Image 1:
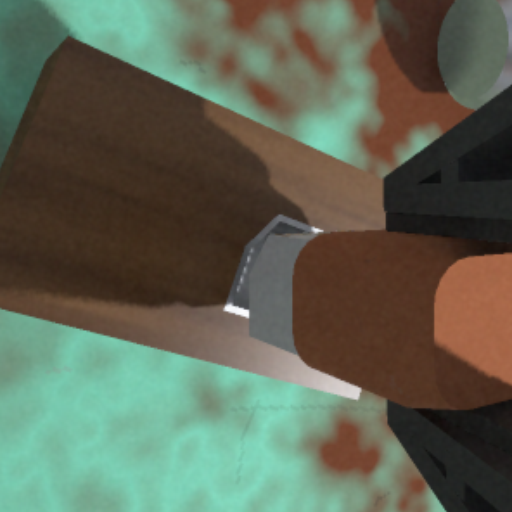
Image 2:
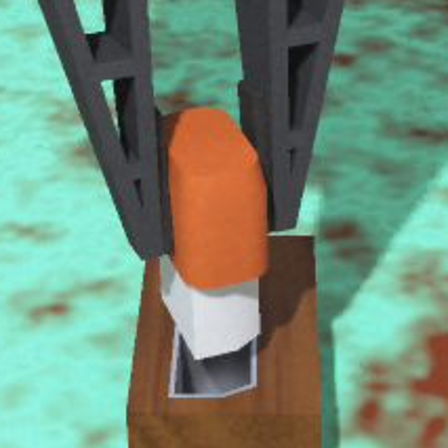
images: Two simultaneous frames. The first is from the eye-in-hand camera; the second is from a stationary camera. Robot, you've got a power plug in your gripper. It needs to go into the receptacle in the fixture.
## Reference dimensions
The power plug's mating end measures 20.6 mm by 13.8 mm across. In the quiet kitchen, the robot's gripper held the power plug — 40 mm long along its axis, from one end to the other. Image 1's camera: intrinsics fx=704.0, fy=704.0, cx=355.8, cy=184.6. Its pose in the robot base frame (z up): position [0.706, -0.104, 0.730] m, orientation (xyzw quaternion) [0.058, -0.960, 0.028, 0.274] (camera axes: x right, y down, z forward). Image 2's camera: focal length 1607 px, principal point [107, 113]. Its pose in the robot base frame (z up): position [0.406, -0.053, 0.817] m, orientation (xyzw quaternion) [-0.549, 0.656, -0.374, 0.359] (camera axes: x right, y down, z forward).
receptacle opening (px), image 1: [305, 279]
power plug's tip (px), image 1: [312, 279]
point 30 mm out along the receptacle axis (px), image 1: [422, 302]
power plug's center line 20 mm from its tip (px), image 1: [395, 297]
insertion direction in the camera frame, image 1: [-0.53, 0.02, 0.85]
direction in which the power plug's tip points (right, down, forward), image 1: [-0.57, 0.00, 0.82]
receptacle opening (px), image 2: [214, 360]
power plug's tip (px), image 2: [212, 320]
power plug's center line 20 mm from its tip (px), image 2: [208, 234]
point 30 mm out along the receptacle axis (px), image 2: [209, 227]
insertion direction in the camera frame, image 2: [0.06, 0.88, 0.46]
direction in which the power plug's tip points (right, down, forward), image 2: [0.07, 0.86, 0.50]
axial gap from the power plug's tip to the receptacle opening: 7.2 mm
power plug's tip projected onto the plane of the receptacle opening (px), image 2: [213, 351]
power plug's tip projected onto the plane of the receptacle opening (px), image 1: [289, 275]
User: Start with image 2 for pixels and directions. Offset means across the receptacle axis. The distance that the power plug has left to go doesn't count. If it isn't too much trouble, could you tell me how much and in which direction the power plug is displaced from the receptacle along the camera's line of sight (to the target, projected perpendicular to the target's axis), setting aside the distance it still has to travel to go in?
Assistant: 2.9 mm away from the camera
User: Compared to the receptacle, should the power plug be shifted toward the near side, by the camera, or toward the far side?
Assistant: Toward the near side, 2.9 mm.
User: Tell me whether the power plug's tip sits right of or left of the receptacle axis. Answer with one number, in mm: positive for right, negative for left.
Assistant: -0.1
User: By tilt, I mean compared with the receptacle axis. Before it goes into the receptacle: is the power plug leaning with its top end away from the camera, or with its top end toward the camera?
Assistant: toward
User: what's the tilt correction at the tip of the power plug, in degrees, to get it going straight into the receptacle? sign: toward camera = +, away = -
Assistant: +3°
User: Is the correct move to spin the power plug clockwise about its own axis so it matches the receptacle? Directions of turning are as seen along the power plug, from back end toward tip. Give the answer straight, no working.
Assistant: yes
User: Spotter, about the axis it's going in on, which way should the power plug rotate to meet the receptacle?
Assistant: Clockwise
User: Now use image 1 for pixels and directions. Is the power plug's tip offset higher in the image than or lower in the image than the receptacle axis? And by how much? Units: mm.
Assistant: 0.1 mm higher
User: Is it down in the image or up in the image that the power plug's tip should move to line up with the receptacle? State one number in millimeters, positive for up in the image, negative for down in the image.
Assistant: -0.1
